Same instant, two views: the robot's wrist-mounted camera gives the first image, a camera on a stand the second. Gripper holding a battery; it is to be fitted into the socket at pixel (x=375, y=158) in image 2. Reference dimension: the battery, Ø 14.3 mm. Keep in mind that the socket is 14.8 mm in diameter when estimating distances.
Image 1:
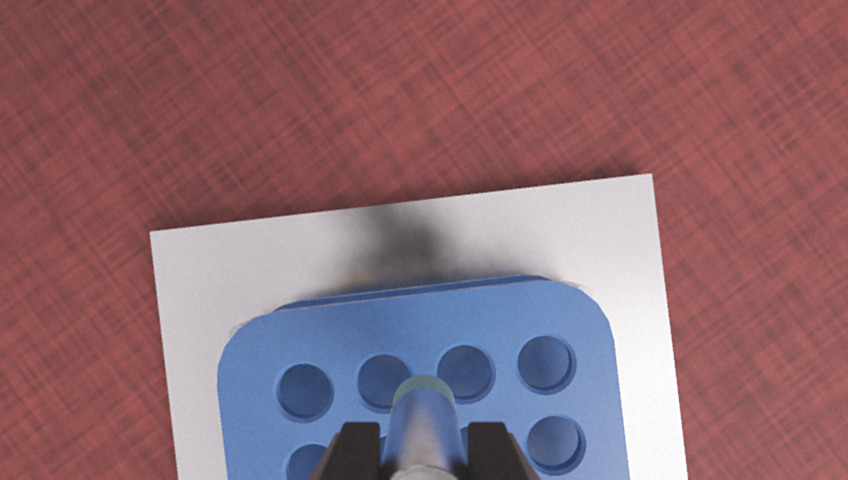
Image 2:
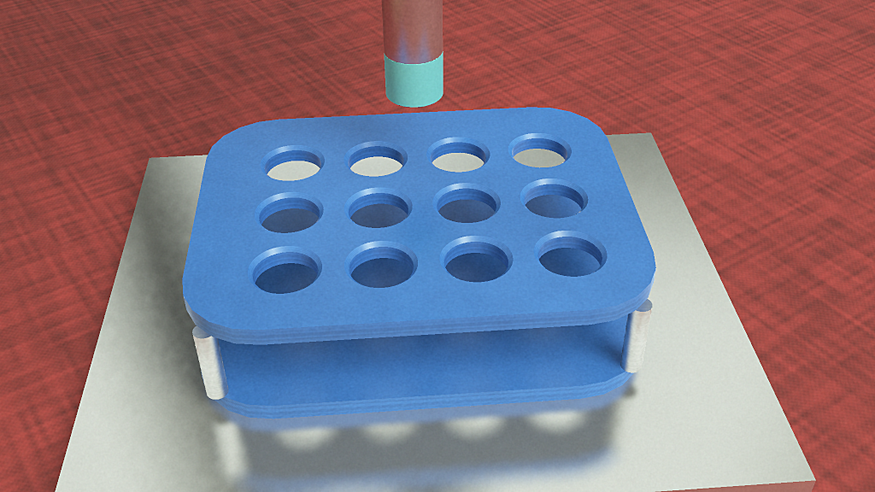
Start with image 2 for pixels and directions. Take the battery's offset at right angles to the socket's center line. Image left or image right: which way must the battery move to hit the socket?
Image left
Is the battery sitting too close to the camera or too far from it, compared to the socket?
Too close
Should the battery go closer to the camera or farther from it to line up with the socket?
Farther
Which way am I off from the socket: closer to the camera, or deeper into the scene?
Closer to the camera.
